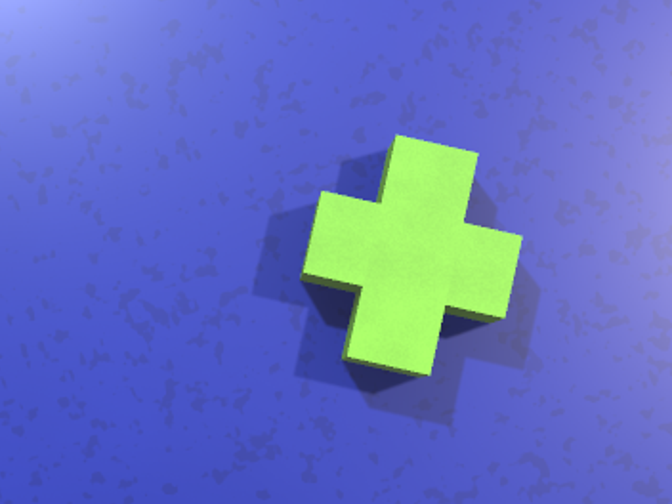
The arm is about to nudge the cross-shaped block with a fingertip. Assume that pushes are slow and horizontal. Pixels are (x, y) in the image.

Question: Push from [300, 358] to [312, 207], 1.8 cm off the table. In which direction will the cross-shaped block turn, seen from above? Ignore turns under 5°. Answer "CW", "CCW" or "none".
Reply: CW
